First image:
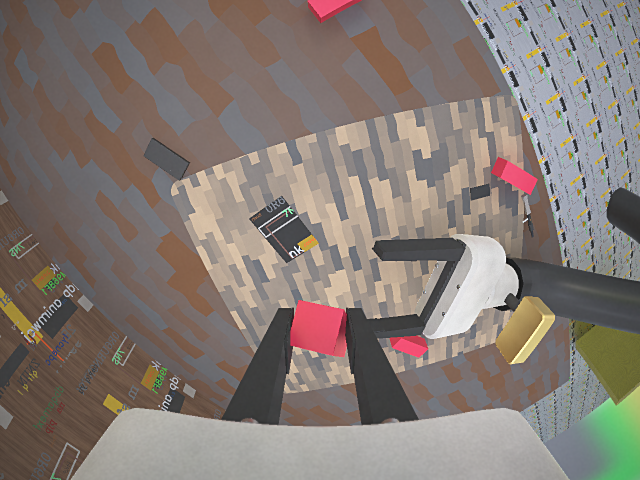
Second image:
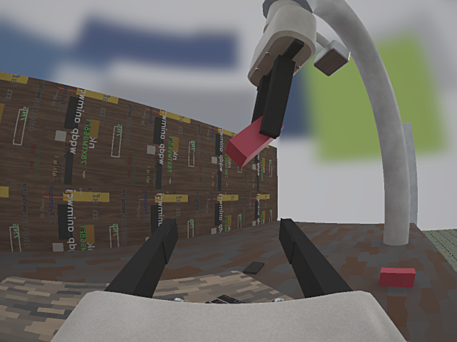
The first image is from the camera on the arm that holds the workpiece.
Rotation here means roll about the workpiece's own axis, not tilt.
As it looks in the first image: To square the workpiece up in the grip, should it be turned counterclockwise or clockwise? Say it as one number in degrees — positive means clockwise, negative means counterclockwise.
-14
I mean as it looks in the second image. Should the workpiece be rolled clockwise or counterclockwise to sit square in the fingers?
Clockwise
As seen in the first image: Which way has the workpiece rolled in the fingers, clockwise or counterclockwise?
Clockwise
